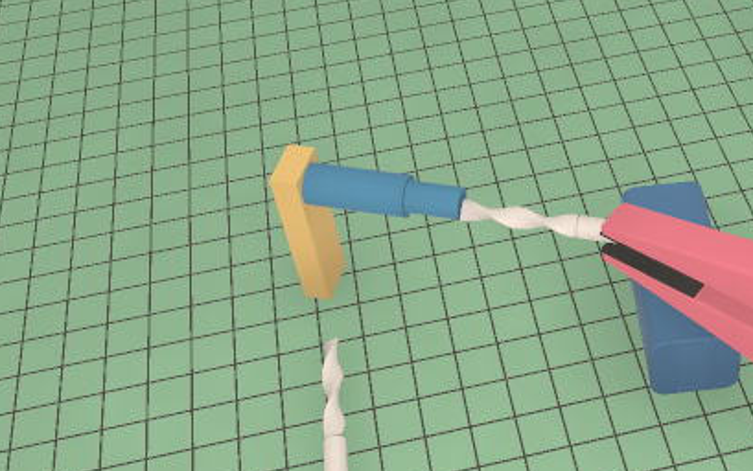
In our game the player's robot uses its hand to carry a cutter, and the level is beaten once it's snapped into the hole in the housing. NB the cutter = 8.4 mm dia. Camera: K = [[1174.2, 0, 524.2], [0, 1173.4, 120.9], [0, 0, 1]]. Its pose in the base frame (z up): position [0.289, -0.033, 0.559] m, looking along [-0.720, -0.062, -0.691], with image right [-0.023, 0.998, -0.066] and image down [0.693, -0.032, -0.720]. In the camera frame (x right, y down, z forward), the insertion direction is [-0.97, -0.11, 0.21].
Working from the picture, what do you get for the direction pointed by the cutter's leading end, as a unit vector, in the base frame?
[-0.23, -0.97, -0.01]
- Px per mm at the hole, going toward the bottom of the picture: 2.7
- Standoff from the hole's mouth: 0.2 mm
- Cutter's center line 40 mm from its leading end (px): (567, 224)
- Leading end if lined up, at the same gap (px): (462, 203)
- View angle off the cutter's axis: 74°
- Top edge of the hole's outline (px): (463, 191)

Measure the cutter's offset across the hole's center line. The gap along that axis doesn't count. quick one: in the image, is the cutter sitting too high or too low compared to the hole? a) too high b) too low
b

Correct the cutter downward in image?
No

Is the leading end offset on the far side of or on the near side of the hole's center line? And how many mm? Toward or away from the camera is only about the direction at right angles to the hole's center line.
Can't tell exactly from this view: somewhere between 4.0 mm to the near side and 8.0 mm to the far side. I'd look again from closer, or from another side.
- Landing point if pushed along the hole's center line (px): (462, 209)

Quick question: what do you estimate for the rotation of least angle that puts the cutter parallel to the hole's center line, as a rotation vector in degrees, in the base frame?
[-1, 0, 1]

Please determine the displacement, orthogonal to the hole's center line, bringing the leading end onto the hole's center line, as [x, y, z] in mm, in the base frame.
[-1.0, 0.2, 2.2]
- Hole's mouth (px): (462, 203)

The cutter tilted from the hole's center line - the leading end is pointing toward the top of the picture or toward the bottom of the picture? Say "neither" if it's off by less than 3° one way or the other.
neither

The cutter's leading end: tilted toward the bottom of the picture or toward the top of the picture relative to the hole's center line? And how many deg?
Up, 1°
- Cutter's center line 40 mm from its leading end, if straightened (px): (567, 223)
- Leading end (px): (462, 209)
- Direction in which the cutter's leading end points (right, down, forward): [-0.96, -0.12, 0.24]
